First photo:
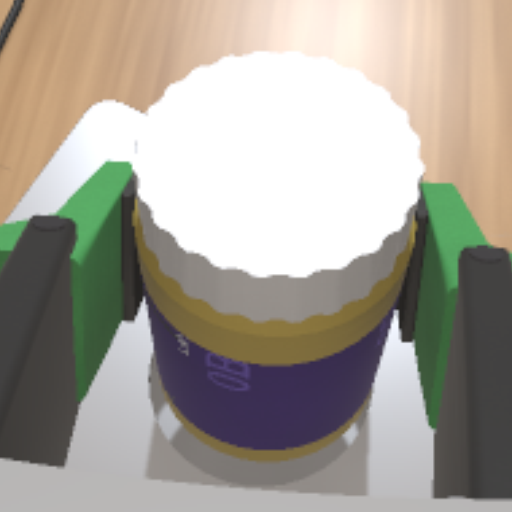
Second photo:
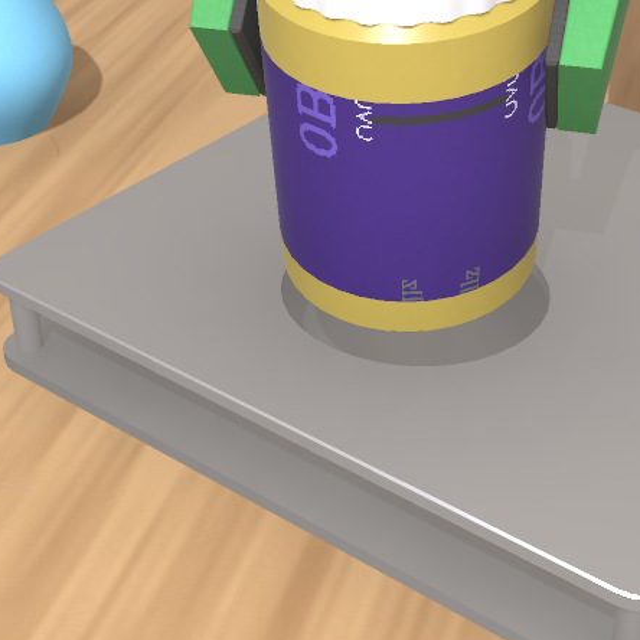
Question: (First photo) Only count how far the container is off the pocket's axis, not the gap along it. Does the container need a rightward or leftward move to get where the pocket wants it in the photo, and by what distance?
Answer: Leftward, 1.3 mm
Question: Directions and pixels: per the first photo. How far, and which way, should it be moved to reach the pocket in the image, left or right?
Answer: 1.3 mm left
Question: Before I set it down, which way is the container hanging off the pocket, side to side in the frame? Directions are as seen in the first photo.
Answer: Right
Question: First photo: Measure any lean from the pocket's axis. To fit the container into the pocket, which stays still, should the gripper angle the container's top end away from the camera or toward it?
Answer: Angle the top end 9 degrees toward the camera.
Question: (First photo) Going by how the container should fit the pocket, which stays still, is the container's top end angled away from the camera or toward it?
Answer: The top end is angled 9 degrees away from the camera.
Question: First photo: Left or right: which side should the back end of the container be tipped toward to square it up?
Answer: Left
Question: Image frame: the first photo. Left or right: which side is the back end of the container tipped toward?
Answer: Right
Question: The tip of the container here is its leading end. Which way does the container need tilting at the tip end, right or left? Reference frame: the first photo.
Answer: Right
